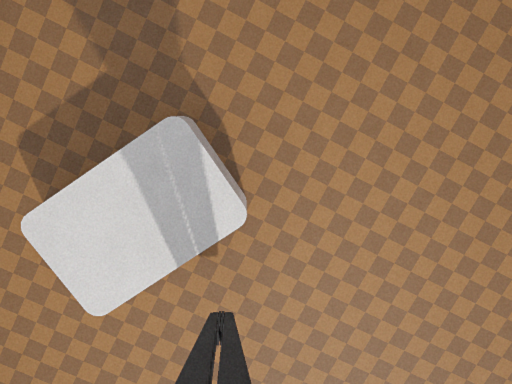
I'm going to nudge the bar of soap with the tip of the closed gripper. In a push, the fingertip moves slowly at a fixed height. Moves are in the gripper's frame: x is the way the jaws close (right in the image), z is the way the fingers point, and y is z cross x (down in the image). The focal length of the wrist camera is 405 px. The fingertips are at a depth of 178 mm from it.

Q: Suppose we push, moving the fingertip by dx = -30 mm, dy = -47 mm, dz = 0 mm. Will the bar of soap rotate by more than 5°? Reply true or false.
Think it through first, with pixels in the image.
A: The push goes from (221, 317) to (149, 213).
In the image, it goes mostly up.
The center of mass is at (141, 213). Projected to the push's height, it's at (137, 217).
The push's line passes right of the center of mass.
Pushing up, right of the center of mass, turns it counterclockwise.
Answer: true
